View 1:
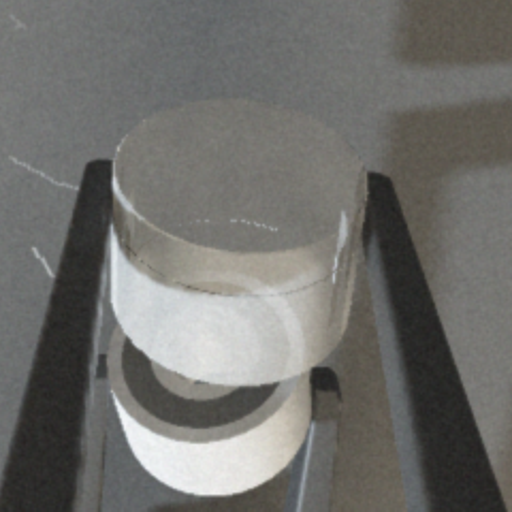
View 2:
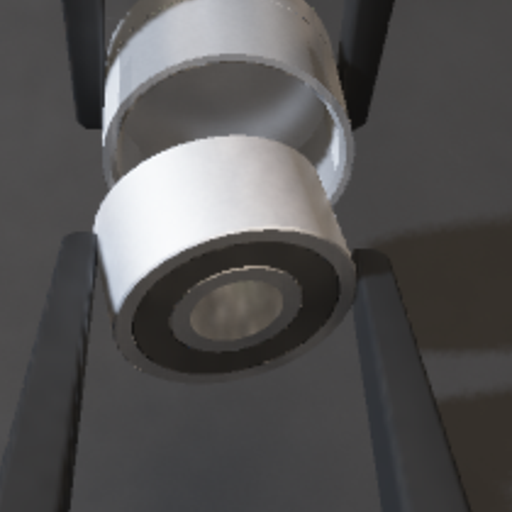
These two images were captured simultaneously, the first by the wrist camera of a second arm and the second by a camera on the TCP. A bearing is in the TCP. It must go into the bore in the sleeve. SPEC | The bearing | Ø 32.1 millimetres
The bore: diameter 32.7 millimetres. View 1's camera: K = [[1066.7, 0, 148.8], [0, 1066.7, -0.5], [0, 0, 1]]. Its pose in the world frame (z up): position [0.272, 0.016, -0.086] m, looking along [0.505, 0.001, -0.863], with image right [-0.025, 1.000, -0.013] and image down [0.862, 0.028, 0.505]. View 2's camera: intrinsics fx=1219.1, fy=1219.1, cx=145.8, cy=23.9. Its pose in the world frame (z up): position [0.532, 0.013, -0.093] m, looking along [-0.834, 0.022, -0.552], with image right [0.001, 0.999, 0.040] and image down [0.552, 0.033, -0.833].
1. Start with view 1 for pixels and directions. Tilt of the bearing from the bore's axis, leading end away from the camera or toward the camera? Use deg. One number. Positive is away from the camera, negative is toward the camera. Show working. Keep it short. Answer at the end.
Leading end at (204, 350)
10 mm back along its center line: (212, 385)
If it were straight, that would be at (201, 394)
The difference has a component of 8.1 px away from the camera
At about 4.75 px/mm, that's 8.1 / 4.75 = 1.7 mm
Its back end leans asin(1.7 / 10) = 10° that way, so its leading end points toward the camera
Final answer: -10
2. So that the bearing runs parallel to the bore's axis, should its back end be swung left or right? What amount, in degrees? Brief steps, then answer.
Leading end at (204, 350)
10 mm back along its center line: (212, 385)
If it were straight, that would be at (201, 394)
The difference has a component of 10.6 px right
At about 6.03 px/mm, that's 10.6 / 6.03 = 1.8 mm
Its back end leans asin(1.8 / 10) = 10° that way, so its leading end points left
Final answer: left, 10°
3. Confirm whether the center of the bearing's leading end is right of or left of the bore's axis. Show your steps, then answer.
Leading end at (204, 350), bore at (229, 292)
Gap along the axis ≈ 13.0 mm
Pushed straight in, it lands at (208, 290)
Its miss has a component of 21.4 px left
Scale that way ≈ 6.45 px/mm
Offset = 21.4 / 6.45 = 3.3 mm
Final answer: left
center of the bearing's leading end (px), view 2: (209, 218)
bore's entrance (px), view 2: (228, 159)
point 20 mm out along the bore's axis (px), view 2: (237, 252)
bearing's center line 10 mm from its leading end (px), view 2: (226, 277)
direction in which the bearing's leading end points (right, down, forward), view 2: [-0.19, -0.64, 0.74]
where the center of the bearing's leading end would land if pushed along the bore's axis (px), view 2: (205, 160)
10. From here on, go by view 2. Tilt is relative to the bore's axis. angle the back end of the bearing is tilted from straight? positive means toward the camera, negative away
-10°
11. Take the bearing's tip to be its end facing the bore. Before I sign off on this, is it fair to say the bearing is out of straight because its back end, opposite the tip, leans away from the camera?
Yes
